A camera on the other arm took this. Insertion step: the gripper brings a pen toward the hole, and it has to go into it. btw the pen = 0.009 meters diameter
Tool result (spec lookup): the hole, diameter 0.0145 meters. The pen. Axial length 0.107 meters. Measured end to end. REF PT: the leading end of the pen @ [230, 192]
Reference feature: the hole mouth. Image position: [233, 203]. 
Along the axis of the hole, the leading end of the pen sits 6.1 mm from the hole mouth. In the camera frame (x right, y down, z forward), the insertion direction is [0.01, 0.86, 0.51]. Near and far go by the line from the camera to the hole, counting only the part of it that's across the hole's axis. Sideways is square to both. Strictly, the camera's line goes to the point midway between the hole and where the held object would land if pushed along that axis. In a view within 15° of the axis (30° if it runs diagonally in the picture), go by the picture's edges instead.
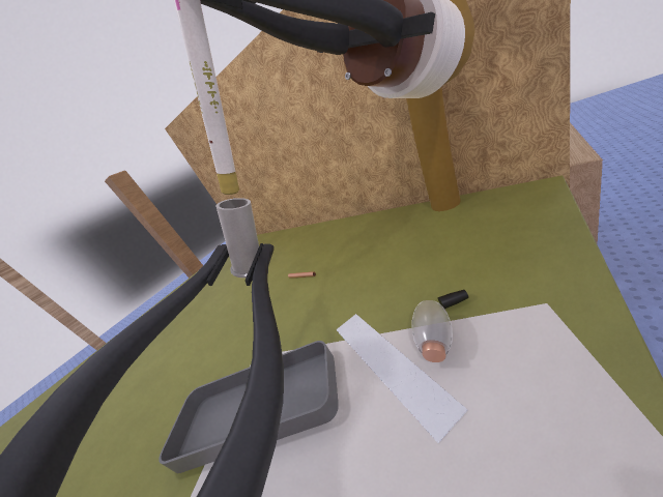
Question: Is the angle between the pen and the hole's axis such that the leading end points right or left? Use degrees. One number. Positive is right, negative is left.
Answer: 0
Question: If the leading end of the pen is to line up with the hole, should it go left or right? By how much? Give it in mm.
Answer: 0.2 mm right
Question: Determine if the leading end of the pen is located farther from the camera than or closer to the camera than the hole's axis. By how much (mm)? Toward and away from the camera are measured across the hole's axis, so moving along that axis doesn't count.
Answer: 0.0 mm
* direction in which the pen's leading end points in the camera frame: [0.01, 0.86, 0.51]
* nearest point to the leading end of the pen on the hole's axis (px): [231, 192]
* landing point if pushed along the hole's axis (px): [233, 203]
